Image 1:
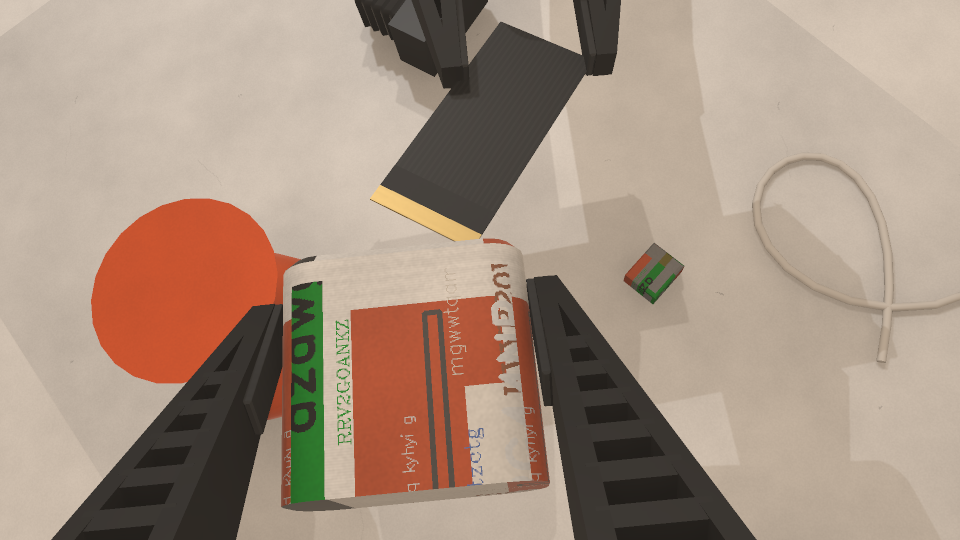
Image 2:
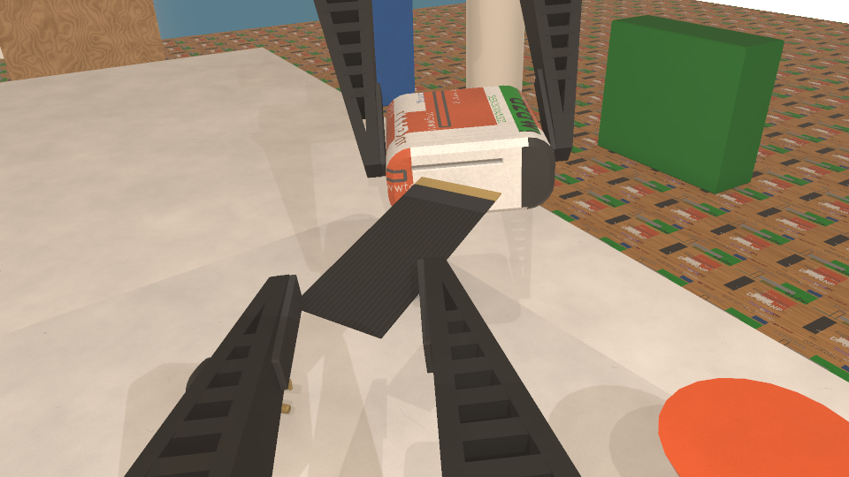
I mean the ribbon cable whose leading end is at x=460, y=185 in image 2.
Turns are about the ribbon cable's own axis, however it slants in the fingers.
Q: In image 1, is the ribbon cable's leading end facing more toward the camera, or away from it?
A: toward
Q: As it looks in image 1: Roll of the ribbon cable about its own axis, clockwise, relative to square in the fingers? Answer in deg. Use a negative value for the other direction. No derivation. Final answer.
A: 2
